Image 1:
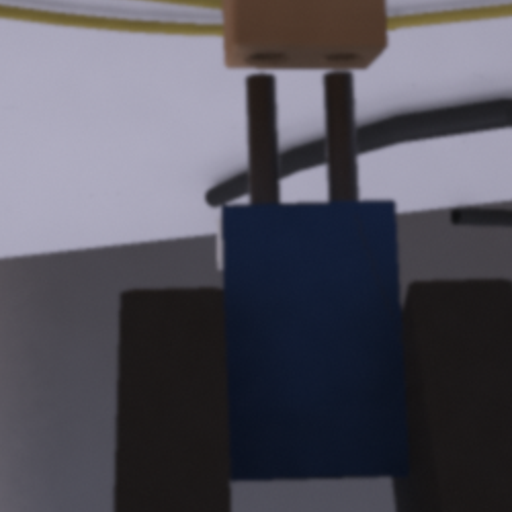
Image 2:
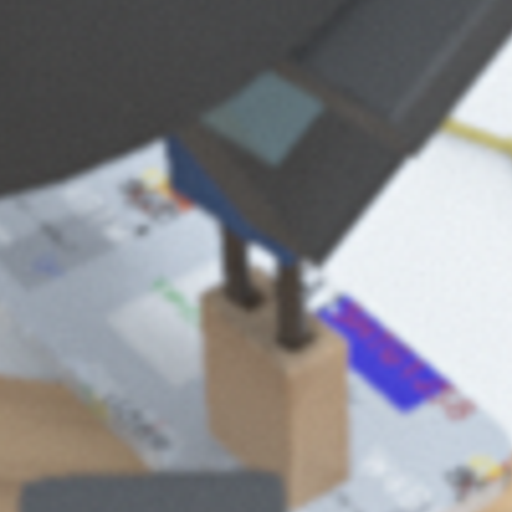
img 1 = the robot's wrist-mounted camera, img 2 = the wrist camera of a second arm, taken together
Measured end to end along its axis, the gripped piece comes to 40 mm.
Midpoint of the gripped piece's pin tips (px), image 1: (299, 76)
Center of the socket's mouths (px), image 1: (304, 59)
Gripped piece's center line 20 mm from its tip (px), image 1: (307, 269)
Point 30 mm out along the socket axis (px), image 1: (315, 347)
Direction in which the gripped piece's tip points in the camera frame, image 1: [-0.03, -0.99, 0.12]
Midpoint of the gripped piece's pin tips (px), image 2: (264, 311)
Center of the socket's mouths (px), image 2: (272, 315)
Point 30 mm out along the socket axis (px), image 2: (261, 86)
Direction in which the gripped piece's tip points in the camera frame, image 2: [-0.01, 0.73, 0.69]
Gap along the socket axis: 2.2 mm
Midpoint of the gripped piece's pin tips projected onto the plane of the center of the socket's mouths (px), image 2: (265, 327)
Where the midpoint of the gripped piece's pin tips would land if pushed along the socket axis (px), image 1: (298, 55)

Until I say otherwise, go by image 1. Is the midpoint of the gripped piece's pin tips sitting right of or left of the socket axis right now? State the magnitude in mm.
0.6 mm left

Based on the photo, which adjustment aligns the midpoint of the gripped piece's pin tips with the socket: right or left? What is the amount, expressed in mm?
0.6 mm right

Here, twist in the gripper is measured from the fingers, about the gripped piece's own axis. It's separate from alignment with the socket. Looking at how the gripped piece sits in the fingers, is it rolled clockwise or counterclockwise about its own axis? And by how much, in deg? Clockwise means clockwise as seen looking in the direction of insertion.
0°

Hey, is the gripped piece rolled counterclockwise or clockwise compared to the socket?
Counterclockwise

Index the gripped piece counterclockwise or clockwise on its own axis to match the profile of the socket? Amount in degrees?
7° clockwise

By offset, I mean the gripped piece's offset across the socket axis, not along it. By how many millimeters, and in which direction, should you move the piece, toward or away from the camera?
1.7 mm away from the camera
